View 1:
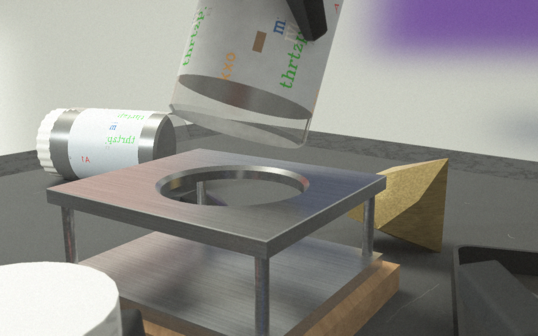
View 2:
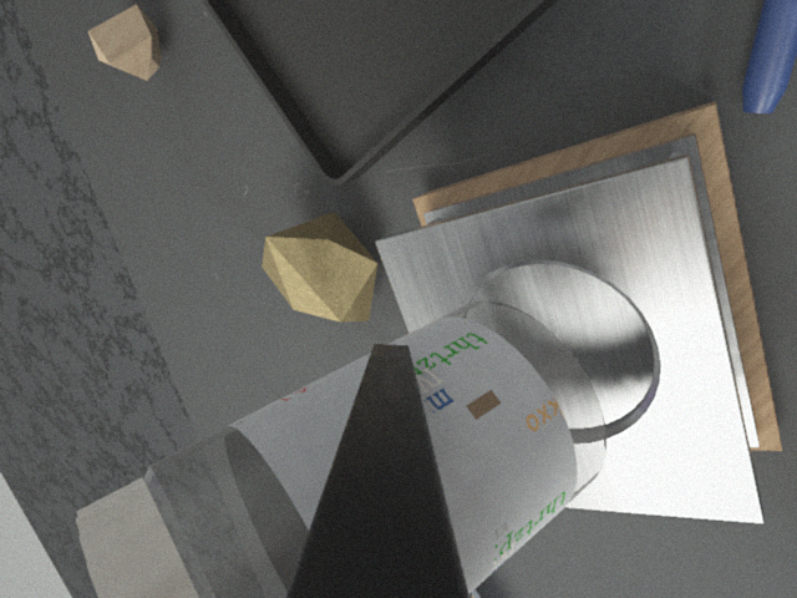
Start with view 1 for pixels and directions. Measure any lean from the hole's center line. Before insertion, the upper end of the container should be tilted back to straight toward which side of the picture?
Left
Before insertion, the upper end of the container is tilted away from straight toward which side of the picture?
Right
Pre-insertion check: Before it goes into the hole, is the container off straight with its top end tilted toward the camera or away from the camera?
Its top end is tilted 17° away from the camera.
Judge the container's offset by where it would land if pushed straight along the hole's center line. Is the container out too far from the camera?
Yes
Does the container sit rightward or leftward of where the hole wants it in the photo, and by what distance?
Rightward, 1.7 mm
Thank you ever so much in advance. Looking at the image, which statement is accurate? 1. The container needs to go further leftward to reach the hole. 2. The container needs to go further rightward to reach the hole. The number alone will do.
1
